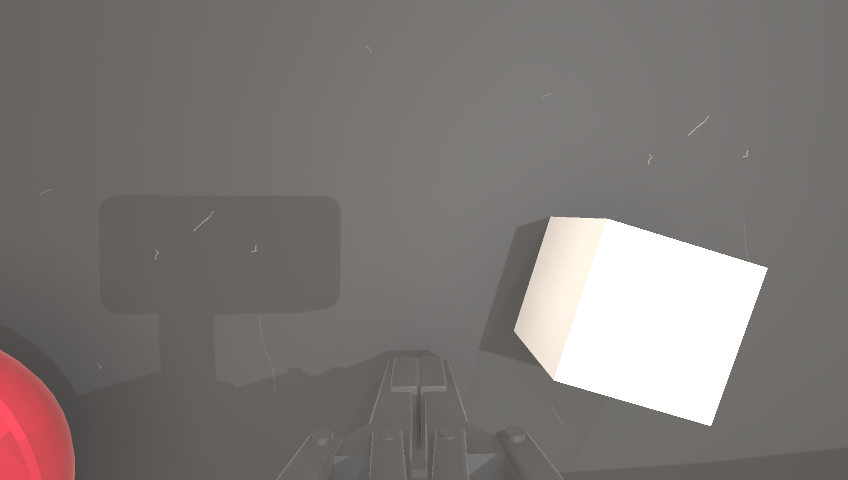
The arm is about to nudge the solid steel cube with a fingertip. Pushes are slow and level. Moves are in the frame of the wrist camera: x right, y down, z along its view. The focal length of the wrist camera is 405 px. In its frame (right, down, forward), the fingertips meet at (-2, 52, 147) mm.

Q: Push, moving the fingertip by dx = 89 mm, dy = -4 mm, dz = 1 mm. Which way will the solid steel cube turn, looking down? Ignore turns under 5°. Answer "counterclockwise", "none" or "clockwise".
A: counterclockwise

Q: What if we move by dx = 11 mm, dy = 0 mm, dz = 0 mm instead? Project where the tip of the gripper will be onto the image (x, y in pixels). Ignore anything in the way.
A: (448, 383)
